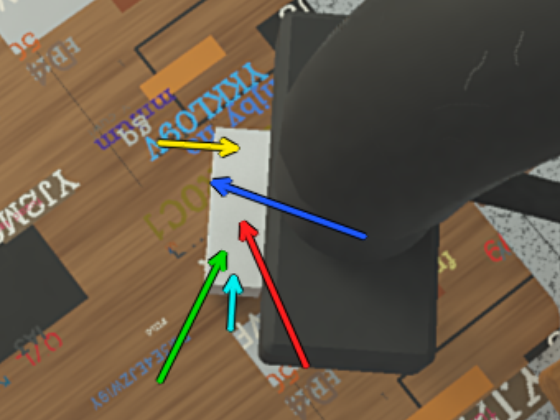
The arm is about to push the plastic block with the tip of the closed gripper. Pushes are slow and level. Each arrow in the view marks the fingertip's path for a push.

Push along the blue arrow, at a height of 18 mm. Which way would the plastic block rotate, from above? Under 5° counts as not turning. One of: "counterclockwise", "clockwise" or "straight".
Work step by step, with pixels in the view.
The push goes from (364, 236) to (214, 182).
In the view, it goes mostly left.
The center of mass is at (237, 212).
The push's line passes above the center of mass.
Pushing left, above the center of mass, turns it counterclockwise.
Answer: counterclockwise
